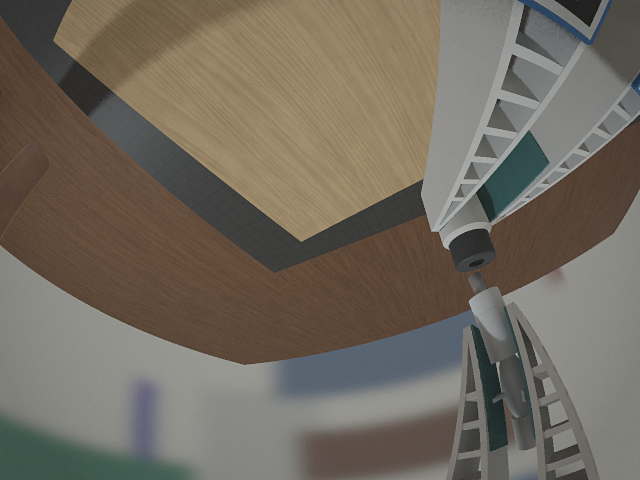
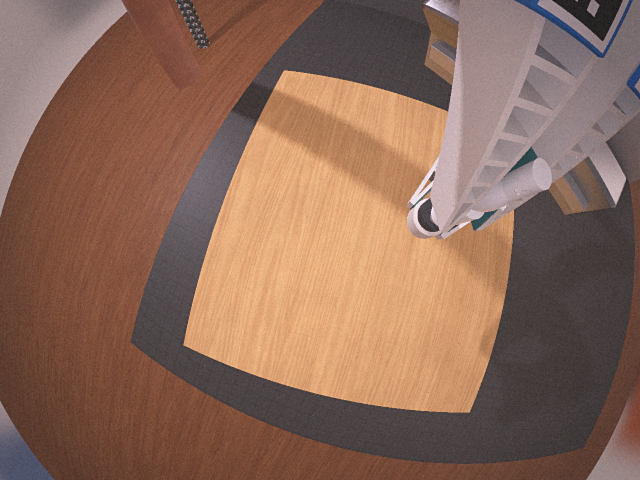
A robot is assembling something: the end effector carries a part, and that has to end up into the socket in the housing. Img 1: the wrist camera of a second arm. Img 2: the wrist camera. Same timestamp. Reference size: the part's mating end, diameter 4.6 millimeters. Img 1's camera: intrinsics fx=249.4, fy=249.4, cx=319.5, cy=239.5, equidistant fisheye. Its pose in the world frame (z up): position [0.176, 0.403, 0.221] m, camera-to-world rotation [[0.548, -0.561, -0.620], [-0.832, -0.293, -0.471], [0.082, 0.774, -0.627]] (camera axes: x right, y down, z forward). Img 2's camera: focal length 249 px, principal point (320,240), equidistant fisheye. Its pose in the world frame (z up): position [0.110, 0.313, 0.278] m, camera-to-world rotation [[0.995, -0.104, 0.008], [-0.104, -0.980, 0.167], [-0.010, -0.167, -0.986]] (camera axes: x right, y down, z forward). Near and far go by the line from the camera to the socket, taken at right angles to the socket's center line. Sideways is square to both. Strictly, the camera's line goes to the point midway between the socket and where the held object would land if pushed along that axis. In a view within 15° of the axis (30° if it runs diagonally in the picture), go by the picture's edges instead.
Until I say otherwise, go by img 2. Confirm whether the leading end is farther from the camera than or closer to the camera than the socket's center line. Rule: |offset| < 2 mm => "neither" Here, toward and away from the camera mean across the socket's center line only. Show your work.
Img 2: leading end at (434,217), socket at (437,213)
Img 1: leading end at (474,275), socket at (476,263)
Let g be the gap along the axis, d the offset away from img 2's camera, and s the offset downward in img 2
s ≈ 1.0 mm
In img 2 it looks -1.9 mm out along the axis: 0.37 g + 0.93 d - 0.01 s = -1.9
In img 1 it looks 3.2 mm out along the axis: 0.96 g - 0.18 d + 0.23 s = 3.2
Solving: g = 2.5 mm, d = -3.0 mm
So: closer

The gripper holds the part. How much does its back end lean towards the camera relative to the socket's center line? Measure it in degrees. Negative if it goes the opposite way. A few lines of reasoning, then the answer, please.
Leading end at (434,217)
50 mm back along its center line: (530,178)
If it were straight, that would be at (505,176)
The difference has a component of 22.3 px farther from the camera
At about 3.28 px/mm, that's 22.3 / 3.28 = 6.8 mm
Its back end leans asin(6.8 / 50) = 8° that way, so its leading end points closer to the camera
So: -8
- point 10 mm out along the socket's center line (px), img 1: (486,295)
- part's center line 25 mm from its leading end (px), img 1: (505,353)
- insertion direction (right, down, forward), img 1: [-0.06, -0.86, 0.50]
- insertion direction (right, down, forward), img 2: [0.14, 0.08, 0.99]
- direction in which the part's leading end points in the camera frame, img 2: [-0.01, 0.09, 1.00]
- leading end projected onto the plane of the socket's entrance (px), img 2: (433,218)
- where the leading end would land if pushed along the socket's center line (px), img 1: (472,267)
